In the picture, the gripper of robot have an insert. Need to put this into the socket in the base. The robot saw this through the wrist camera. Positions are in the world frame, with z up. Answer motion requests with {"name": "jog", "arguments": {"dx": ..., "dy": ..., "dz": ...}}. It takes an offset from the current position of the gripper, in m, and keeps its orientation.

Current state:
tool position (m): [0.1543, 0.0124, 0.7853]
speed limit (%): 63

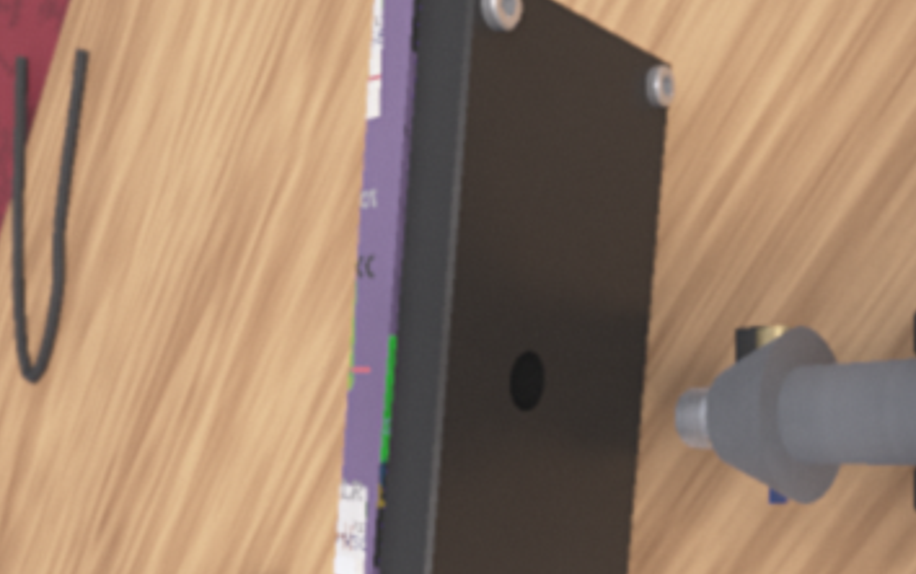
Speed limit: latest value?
63%

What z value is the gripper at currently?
0.7853
